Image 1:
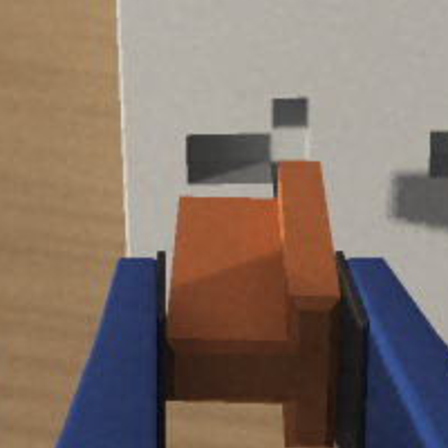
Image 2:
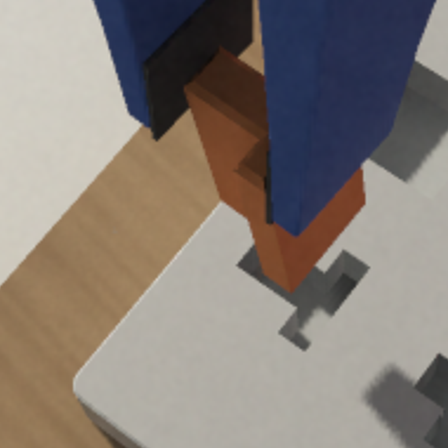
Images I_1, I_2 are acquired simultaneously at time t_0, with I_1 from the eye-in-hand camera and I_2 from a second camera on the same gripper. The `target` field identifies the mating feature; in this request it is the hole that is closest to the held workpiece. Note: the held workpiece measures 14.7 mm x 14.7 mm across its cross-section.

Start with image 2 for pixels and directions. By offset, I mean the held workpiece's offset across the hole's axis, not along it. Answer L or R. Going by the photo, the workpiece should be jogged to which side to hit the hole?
R
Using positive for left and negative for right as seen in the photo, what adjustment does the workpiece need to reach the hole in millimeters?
-0.7 mm
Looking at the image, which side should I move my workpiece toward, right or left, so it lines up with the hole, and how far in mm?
Right, 0.7 mm
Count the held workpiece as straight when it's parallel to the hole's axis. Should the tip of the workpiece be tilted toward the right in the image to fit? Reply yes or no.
no
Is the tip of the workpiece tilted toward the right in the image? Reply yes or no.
yes
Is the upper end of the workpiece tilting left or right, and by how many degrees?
Left, 3.3 degrees
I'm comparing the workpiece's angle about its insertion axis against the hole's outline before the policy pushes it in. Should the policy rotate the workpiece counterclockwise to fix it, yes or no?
Yes.
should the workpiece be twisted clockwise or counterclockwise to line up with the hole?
counterclockwise
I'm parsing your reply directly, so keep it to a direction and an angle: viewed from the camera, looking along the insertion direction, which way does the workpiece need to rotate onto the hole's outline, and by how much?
counterclockwise 1.8°
